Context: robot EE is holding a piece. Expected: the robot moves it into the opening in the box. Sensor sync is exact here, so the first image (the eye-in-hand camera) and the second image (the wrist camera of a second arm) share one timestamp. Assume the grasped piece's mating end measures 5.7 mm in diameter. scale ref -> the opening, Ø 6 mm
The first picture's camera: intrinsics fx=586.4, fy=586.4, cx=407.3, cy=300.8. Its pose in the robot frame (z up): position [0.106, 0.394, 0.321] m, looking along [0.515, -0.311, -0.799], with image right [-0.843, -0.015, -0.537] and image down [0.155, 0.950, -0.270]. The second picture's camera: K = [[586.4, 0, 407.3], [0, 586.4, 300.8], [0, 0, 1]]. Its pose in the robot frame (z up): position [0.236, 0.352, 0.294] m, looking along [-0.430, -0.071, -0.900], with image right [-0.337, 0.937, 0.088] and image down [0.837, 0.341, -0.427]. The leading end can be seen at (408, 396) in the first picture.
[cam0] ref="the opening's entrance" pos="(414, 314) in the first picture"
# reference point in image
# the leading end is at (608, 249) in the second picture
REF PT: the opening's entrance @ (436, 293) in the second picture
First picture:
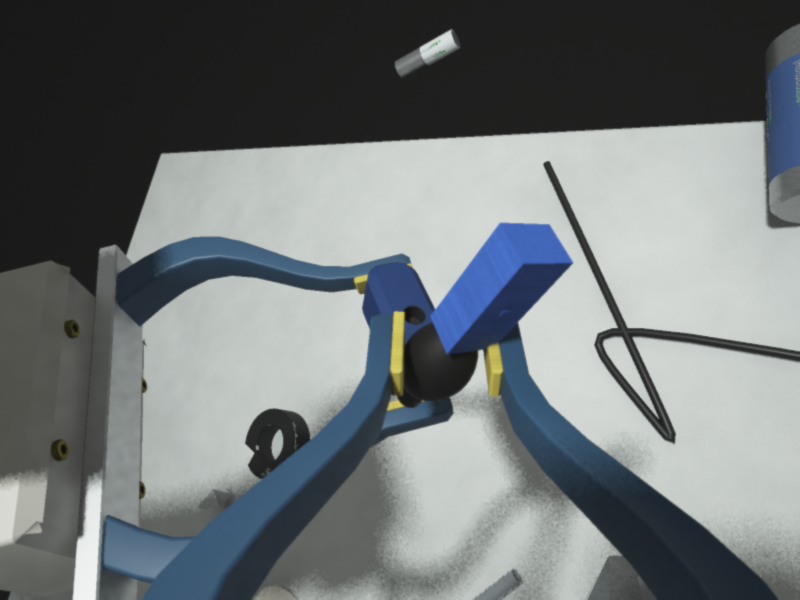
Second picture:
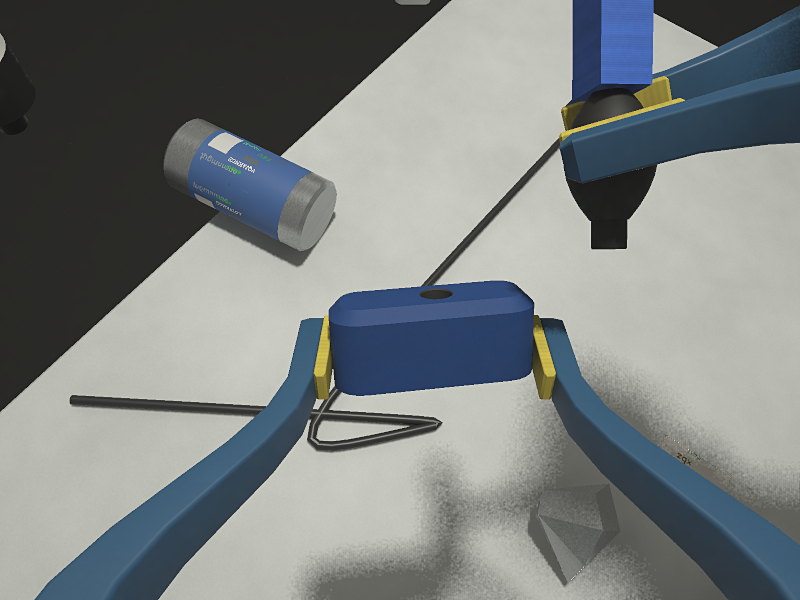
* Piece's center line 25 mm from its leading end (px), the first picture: (461, 333)
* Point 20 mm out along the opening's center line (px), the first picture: (429, 265)
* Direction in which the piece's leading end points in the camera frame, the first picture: [-0.40, 0.59, 0.70]
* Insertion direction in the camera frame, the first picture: [-0.17, 0.61, 0.78]
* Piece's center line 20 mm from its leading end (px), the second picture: (609, 127)
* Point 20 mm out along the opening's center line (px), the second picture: (433, 187)
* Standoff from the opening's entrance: 10 mm
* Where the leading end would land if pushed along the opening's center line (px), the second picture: (604, 306)
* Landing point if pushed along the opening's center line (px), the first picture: (401, 417)
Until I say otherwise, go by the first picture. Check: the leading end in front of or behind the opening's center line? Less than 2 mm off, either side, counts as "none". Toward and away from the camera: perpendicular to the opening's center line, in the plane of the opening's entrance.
In front
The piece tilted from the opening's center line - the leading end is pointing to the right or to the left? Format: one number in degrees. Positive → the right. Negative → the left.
-13
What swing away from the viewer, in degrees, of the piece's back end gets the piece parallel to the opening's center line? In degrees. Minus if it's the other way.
-6
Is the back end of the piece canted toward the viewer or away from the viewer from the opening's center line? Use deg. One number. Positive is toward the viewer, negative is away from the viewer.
-6
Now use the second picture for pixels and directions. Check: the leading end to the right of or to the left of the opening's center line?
Right
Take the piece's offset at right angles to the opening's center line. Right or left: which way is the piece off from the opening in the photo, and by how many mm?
Right, 30 mm
